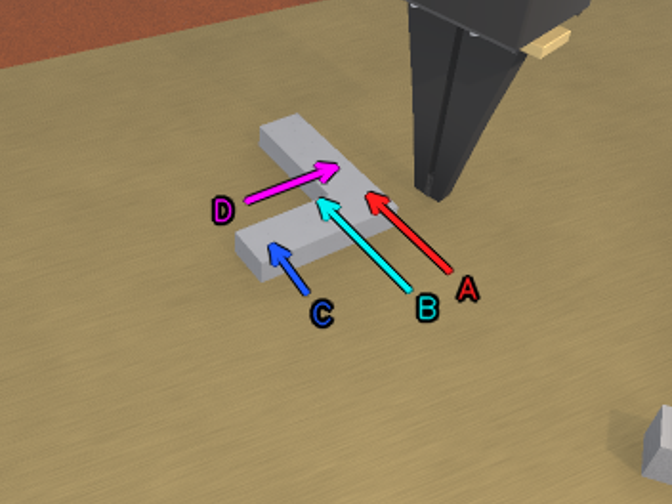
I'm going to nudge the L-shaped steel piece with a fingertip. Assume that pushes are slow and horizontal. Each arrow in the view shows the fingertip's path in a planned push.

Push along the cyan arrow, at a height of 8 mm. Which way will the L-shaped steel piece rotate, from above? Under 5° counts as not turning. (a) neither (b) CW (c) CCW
a
